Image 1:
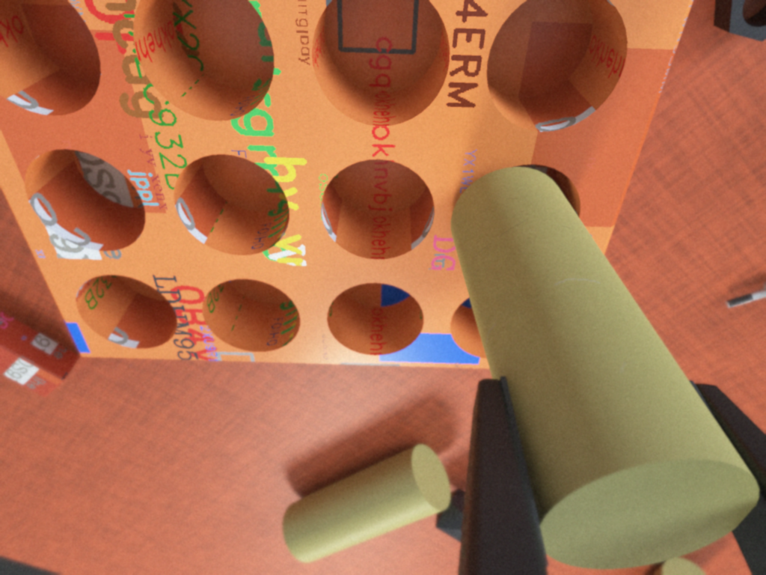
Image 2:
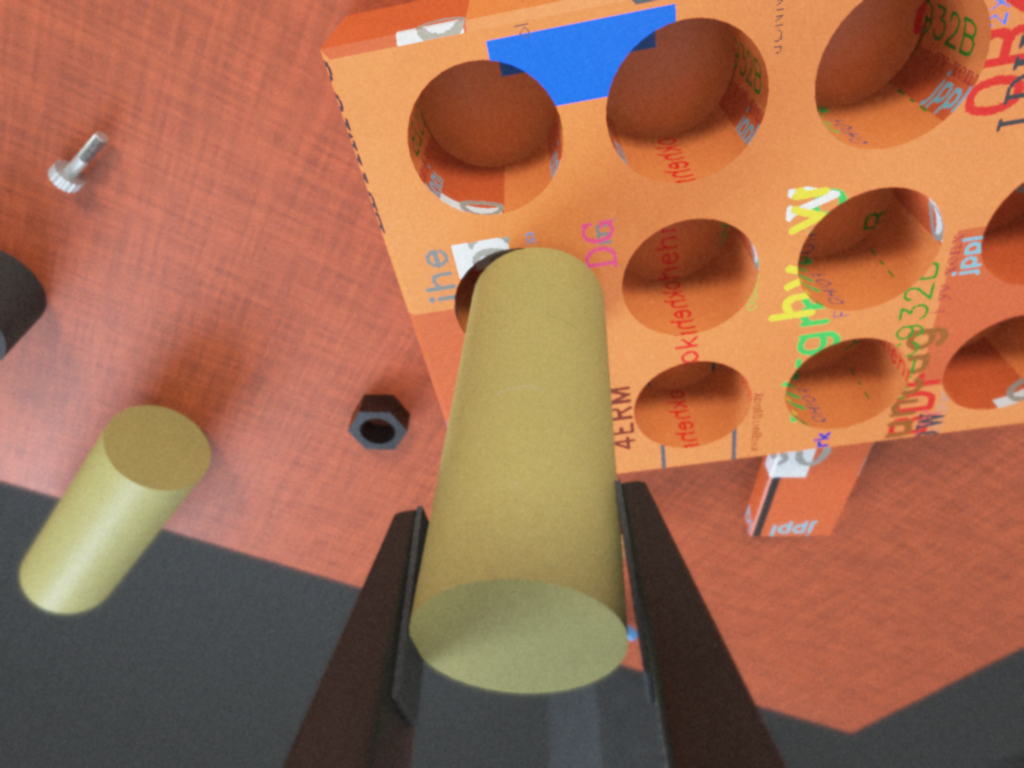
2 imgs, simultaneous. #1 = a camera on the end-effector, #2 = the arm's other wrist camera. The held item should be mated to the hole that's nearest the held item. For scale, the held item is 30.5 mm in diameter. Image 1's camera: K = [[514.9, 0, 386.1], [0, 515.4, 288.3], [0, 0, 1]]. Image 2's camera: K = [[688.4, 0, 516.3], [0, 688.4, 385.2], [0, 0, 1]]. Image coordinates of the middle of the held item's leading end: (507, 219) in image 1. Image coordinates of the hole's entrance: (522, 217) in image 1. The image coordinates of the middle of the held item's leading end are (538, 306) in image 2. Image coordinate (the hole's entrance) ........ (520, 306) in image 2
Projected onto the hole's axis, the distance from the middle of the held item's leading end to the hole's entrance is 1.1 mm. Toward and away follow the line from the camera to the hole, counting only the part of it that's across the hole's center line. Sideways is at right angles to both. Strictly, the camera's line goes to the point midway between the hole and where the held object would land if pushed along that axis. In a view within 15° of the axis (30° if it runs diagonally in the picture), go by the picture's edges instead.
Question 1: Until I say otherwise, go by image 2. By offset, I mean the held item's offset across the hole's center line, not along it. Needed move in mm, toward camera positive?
-1 mm

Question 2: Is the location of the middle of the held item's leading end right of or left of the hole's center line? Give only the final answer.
right

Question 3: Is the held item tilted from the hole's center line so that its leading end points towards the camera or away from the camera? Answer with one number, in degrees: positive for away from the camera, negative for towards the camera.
-0.3

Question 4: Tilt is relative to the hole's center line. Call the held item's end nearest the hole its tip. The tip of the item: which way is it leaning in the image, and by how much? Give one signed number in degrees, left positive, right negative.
-3.7°

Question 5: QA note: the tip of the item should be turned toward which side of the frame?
Left
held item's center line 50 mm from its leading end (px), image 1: (568, 353)
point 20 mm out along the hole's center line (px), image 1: (538, 259)
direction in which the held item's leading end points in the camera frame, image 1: [-0.05, -0.62, 0.78]
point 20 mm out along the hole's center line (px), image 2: (521, 359)
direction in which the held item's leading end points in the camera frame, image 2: [0.06, -0.65, 0.76]
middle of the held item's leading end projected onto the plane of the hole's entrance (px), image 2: (538, 303)
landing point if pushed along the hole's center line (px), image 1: (506, 217)
